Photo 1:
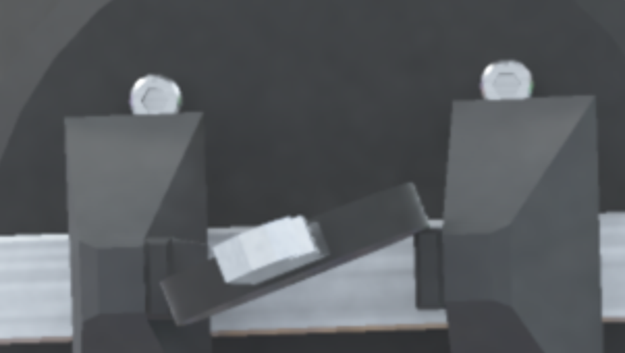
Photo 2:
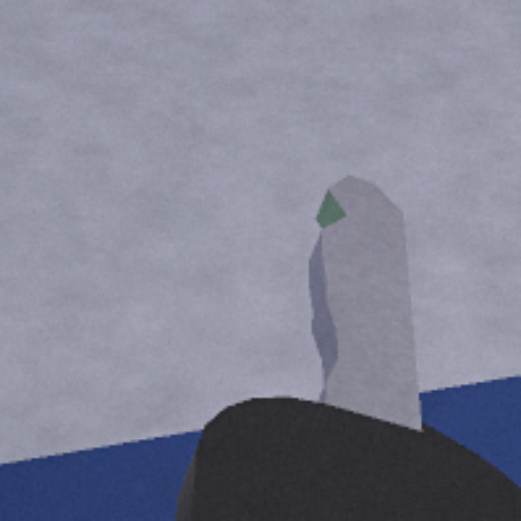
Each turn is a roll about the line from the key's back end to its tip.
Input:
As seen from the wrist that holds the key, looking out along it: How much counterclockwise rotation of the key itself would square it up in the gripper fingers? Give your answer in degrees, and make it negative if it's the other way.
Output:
20

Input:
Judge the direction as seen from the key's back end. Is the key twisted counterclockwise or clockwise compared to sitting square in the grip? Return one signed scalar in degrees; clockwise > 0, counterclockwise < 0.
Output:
20

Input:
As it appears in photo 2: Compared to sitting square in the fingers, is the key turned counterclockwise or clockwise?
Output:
clockwise

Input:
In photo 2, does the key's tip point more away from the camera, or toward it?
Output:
away
